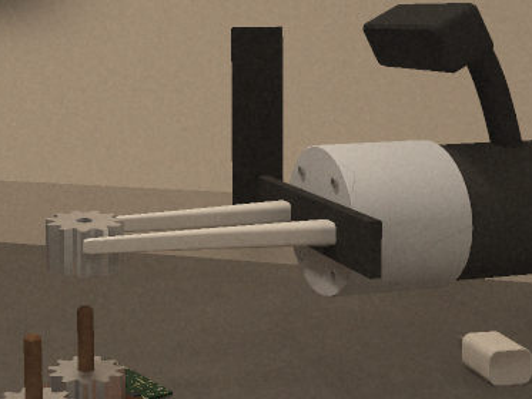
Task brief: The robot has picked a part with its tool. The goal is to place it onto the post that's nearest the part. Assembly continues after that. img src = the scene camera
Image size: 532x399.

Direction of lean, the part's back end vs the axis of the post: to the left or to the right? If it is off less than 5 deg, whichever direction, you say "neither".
neither

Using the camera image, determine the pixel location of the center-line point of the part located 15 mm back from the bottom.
[84, 232]

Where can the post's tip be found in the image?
[85, 306]

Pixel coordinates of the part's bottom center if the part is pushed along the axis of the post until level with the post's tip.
[85, 306]

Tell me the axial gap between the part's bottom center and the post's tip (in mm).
18.5

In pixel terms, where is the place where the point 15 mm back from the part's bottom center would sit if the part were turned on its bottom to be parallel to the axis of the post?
[83, 231]

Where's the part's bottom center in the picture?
[84, 265]
